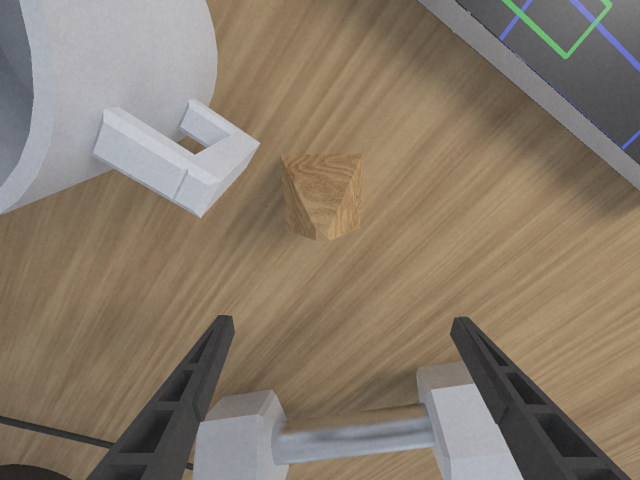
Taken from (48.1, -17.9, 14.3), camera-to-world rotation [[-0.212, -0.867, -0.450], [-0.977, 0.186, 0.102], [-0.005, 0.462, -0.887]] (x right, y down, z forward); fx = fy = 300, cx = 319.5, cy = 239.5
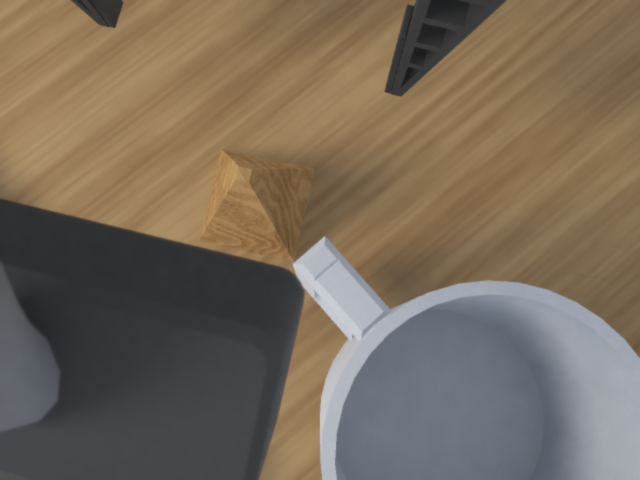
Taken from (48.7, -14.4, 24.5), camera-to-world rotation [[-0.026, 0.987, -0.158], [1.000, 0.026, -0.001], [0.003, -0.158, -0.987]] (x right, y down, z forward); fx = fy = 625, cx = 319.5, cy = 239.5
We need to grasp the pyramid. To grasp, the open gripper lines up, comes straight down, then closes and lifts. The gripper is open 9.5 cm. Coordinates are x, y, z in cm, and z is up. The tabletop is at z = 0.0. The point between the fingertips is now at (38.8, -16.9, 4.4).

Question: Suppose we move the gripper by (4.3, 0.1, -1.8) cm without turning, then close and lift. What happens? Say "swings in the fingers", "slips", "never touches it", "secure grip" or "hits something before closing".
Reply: secure grip

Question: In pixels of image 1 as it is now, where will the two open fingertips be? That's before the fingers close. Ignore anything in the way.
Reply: (209, 220) and (432, 221)

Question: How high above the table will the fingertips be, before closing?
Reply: 2.6 cm
